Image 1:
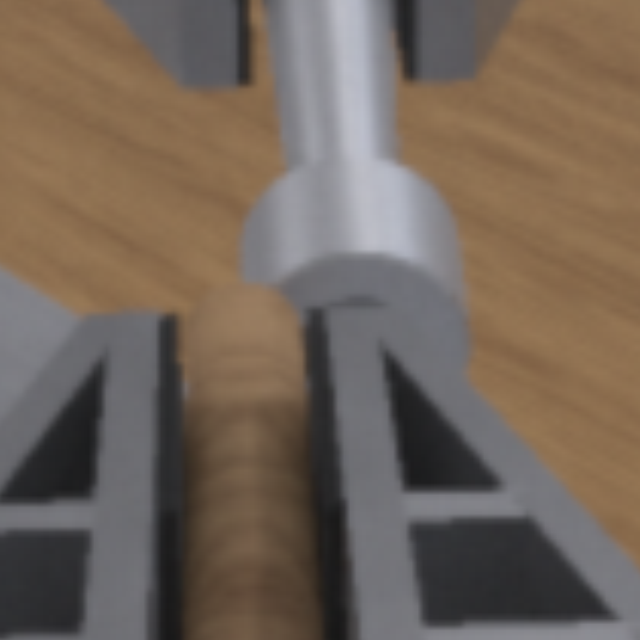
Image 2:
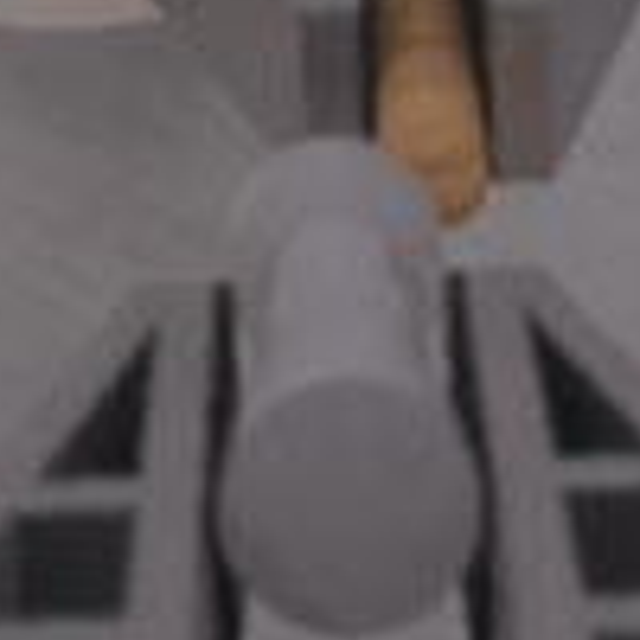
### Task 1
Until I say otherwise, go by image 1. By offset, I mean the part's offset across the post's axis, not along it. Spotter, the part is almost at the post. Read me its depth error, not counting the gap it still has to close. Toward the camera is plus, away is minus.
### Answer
-3 mm
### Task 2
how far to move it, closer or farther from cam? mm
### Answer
closer, 3 mm
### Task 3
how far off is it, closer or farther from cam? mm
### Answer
farther, 3 mm
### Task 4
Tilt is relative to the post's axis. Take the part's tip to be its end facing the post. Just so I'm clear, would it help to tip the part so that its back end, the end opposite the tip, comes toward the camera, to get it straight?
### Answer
No
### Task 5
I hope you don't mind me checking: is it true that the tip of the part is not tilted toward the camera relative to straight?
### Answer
Yes
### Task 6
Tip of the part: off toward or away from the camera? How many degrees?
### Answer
Away, 13°
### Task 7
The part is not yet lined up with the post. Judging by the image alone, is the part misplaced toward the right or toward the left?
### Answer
Toward the right
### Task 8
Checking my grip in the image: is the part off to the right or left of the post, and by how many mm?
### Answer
Right, 7 mm
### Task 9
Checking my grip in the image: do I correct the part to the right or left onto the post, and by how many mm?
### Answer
Left, 7 mm
